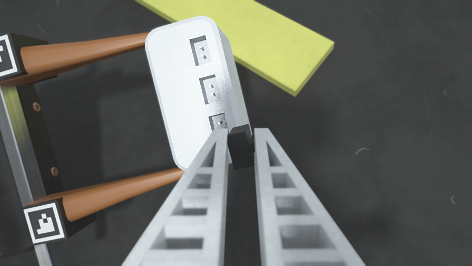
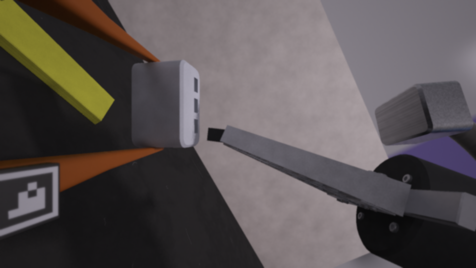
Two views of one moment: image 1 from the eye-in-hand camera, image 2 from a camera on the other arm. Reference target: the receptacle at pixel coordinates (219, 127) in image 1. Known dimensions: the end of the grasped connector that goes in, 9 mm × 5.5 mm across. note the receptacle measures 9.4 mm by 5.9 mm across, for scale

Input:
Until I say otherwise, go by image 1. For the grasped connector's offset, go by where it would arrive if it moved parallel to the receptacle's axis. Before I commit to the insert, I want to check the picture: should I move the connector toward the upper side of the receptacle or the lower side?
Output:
Move it toward the upper side in the picture.
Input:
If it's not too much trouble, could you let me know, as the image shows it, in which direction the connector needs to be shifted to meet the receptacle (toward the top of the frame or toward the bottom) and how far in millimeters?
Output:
Toward the top of the frame, 3.1 mm
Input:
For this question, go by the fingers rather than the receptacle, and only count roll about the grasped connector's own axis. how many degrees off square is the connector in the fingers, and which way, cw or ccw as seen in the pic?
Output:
14° ccw
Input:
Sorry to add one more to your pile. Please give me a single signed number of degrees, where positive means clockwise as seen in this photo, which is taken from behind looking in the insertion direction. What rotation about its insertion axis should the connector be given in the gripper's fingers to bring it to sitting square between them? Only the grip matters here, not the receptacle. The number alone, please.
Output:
14
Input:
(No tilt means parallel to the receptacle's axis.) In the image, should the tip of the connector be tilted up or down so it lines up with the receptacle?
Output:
down
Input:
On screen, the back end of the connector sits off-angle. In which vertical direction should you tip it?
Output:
Up
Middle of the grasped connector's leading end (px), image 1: (244, 138)
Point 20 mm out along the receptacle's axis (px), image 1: (208, 132)
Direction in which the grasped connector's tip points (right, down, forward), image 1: [0.10, -0.22, 0.97]
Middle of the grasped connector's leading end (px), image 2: (208, 134)
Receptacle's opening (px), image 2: (196, 126)
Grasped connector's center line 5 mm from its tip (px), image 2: (215, 134)
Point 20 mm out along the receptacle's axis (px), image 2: (225, 126)
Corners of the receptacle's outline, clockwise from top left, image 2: (194, 118), (197, 119), (197, 133), (194, 133)
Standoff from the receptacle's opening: 0.59 cm
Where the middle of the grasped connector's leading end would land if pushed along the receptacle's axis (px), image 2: (200, 134)
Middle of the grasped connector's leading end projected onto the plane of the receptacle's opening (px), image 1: (245, 136)
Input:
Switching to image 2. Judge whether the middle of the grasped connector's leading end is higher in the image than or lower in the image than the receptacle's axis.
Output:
Lower
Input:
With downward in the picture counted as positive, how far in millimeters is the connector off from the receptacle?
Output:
+5.3 mm
